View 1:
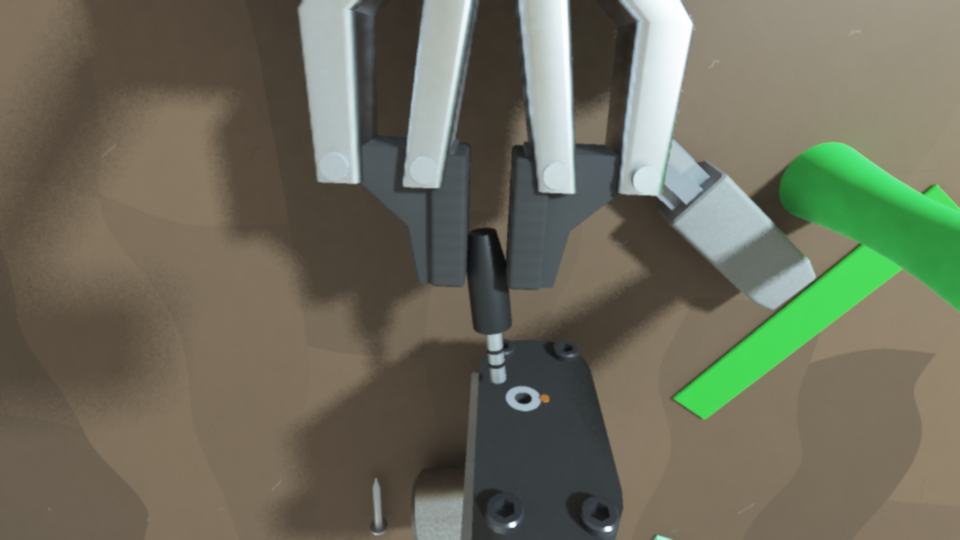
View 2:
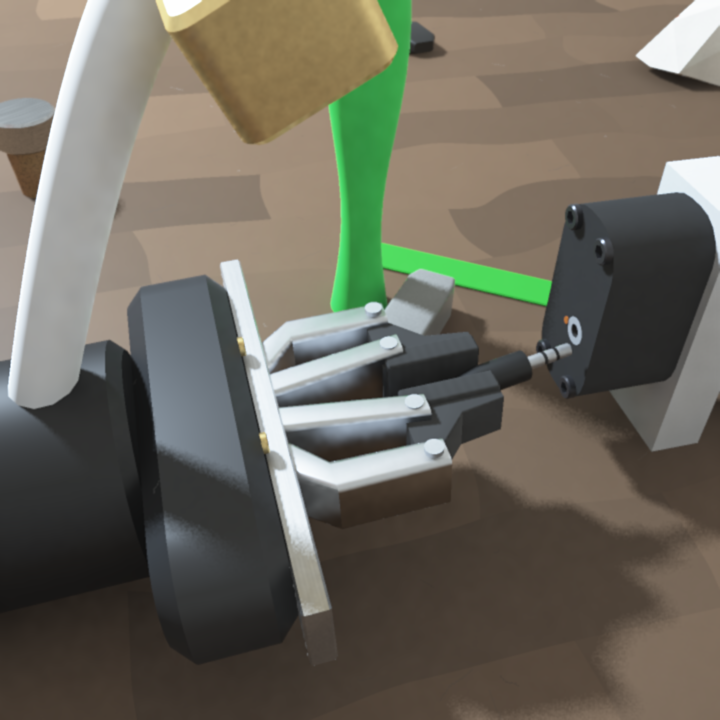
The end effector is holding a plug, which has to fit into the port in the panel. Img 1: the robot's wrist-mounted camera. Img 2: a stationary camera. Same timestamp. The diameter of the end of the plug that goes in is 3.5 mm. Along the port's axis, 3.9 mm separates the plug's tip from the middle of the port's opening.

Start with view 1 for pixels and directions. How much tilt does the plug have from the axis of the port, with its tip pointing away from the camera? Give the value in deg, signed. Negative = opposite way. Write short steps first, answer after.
If it were straight, the plug would be seen about 50° from end-on
It's seen about 56° from end-on
Its tail end leans 56 - 50 = 6° away from the camera, so its tip points toward the camera
Final answer: -6
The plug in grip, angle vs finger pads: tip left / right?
Right
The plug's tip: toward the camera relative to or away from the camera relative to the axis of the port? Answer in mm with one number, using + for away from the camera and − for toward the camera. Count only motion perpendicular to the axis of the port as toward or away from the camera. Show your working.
View 1: tip at [498, 380], port at [523, 398]
View 2: tip at [569, 348], port at [574, 330]
Let g be the gap along the axis, d the offset away from view 1's camera, and s the offset to the right in view 1
s ≈ -5.8 mm
In view 1 it looks 3.1 mm out along the axis: 0.74 g + 0.67 d + 0.02 s = 3.1
In view 2 it looks 4.6 mm across the axis (down is positive): 0.68 d - 0.73 s = 4.6
Solving: g = 3.9 mm, d = 0.5 mm
Final answer: 0.5
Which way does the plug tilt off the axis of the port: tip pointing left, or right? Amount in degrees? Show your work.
Tip at [498, 380]
30 mm back along its center line: [485, 254]
If it were straight, that would be at [505, 259]
The difference has a component of 21.6 px left
At about 5.09 px/mm, that's 21.6 / 5.09 = 4.2 mm
Its tail end leans asin(4.2 / 30) = 8° that way, so its tip points right
Final answer: Right, 8°
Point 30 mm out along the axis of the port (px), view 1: [533, 281]
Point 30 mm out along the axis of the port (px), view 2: [471, 346]
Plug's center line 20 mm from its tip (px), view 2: [504, 372]
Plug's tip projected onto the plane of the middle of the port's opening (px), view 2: [583, 346]
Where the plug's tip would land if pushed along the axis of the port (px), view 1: [497, 394]
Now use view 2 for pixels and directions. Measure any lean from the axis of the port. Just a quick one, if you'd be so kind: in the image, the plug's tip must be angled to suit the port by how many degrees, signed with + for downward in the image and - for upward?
+10°
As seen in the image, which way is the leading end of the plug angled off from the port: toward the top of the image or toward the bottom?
top
